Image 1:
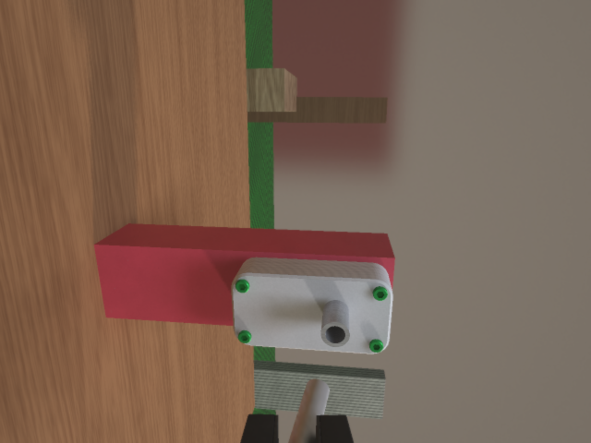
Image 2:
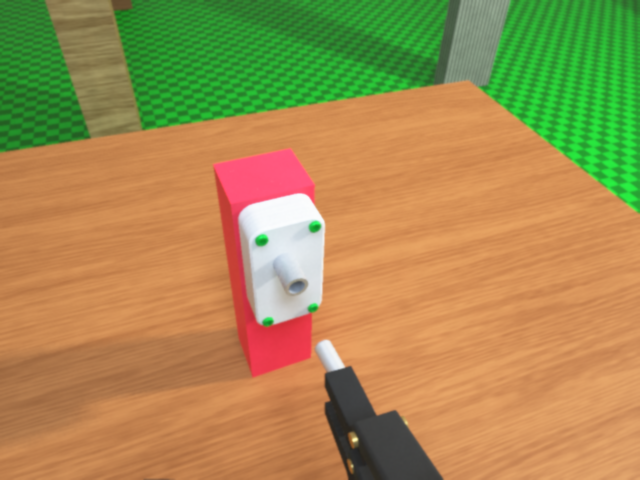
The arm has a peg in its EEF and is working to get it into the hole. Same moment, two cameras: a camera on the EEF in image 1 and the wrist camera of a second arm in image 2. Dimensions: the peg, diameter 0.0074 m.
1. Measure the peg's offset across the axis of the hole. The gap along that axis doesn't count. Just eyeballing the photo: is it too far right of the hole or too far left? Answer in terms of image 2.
It's too far left.
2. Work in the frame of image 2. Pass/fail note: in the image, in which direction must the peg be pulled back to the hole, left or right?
Right
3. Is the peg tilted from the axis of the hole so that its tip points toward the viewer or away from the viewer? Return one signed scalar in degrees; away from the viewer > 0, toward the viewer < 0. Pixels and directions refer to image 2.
-9.8
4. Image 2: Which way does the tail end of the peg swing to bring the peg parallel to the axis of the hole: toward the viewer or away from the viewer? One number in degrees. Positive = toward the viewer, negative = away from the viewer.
+9.8
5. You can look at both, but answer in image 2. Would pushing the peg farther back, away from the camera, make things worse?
Yes
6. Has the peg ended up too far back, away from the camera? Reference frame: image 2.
Yes
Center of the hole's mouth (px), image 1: [335, 334]
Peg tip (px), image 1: [318, 385]
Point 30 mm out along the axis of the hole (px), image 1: [333, 390]
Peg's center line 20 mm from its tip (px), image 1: [302, 441]
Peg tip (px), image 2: [321, 344]
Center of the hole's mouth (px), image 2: [296, 287]
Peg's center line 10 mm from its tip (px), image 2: [332, 364]
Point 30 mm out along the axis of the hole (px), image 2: [323, 339]
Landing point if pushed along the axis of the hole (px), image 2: [296, 294]
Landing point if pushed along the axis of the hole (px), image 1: [322, 333]
